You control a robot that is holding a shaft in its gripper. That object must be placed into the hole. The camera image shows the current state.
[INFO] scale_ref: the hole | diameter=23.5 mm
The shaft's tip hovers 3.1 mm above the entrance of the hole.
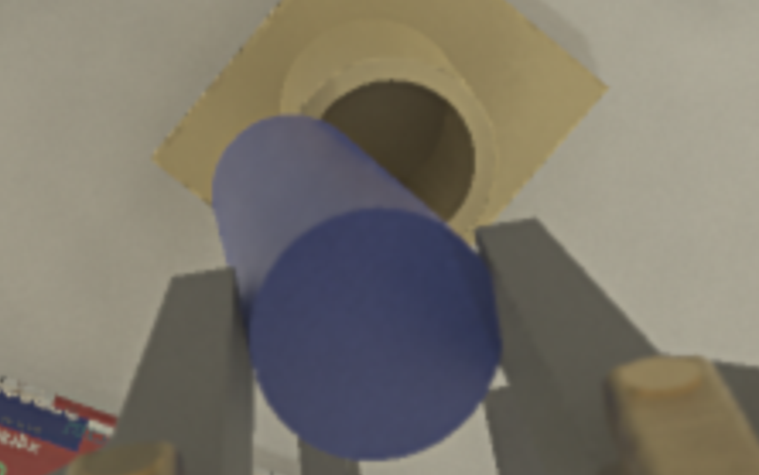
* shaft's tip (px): (290, 192)
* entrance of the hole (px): (390, 163)
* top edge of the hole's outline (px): (391, 79)
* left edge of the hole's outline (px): (306, 163)
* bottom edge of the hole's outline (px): (390, 244)
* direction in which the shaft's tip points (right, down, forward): [-0.11, -0.06, 0.99]
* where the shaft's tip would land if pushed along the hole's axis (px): (289, 186)
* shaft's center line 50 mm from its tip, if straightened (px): (298, 319)
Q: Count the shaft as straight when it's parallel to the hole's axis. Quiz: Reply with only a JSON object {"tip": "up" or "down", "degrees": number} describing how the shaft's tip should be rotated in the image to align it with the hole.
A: {"tip": "up", "degrees": 6}
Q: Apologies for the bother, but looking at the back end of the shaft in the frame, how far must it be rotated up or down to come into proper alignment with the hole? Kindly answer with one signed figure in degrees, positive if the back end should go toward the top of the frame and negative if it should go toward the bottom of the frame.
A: -6°
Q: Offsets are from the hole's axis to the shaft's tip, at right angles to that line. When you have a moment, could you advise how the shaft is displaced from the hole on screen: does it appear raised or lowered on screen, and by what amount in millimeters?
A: Lowered, 3 mm
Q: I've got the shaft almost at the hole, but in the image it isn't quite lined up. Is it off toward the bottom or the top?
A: bottom
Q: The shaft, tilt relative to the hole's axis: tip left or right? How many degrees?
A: left, 5°
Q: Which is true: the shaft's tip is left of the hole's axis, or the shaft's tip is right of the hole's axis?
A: left
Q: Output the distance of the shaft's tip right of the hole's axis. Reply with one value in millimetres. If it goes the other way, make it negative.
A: -14
